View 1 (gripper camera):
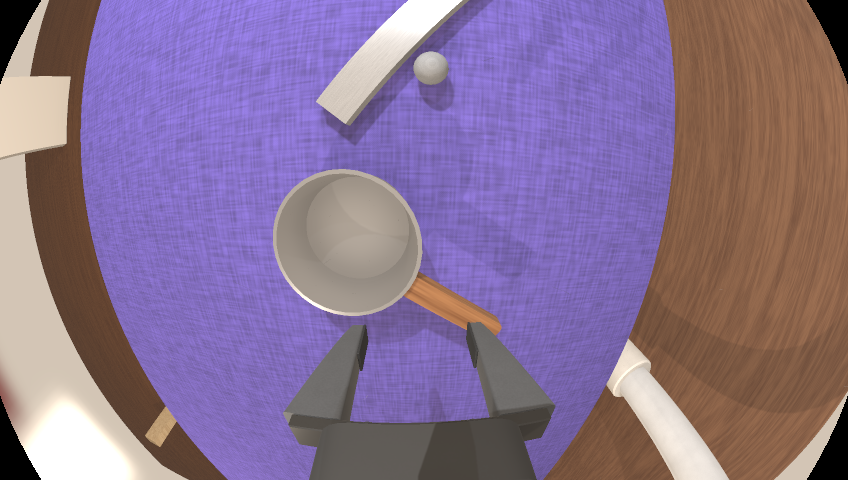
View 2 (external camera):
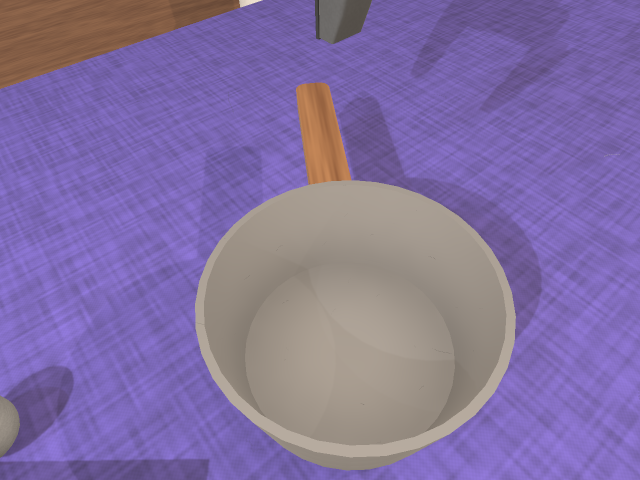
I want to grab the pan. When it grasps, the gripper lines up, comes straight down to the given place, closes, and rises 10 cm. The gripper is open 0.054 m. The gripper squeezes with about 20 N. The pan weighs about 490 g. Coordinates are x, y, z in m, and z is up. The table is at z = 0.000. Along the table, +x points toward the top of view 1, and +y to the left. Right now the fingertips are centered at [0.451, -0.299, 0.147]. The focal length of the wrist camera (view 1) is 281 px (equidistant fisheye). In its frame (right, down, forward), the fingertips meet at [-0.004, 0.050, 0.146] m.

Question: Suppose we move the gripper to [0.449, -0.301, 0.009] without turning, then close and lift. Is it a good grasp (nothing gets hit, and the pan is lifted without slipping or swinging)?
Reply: No.
